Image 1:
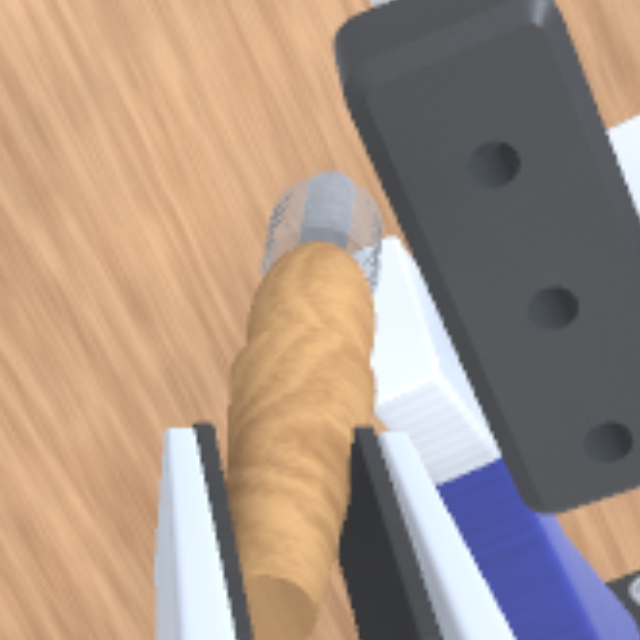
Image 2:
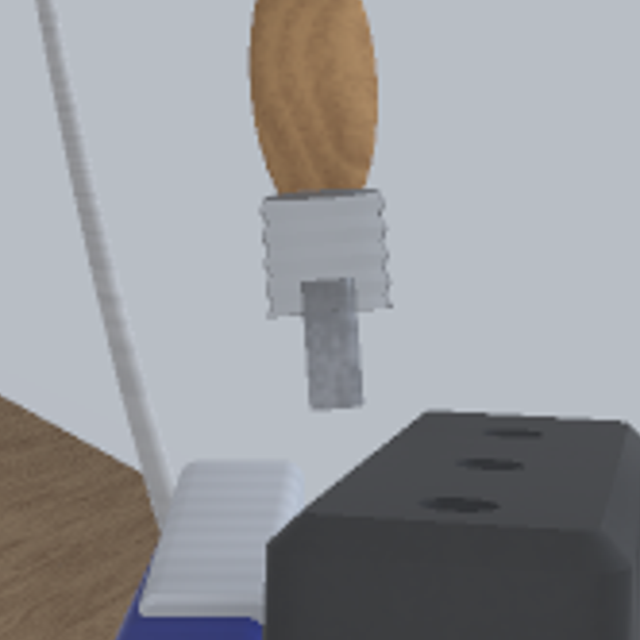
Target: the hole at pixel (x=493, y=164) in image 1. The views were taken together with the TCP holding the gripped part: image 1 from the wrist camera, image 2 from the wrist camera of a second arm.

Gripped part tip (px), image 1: (331, 190)
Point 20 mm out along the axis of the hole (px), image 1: (525, 249)
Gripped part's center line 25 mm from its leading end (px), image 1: (315, 299)
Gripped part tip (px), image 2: (336, 408)
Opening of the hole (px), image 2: (512, 433)
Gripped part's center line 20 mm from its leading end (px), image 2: (321, 193)
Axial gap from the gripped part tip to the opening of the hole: 1 mm
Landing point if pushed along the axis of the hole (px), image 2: (336, 416)
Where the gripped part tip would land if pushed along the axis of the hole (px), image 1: (330, 187)
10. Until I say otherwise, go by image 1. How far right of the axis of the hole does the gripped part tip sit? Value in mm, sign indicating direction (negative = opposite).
-17
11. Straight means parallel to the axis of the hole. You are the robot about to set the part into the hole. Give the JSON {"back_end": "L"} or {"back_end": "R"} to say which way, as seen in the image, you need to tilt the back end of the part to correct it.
{"back_end": "R"}
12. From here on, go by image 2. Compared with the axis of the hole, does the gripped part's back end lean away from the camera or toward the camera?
Away
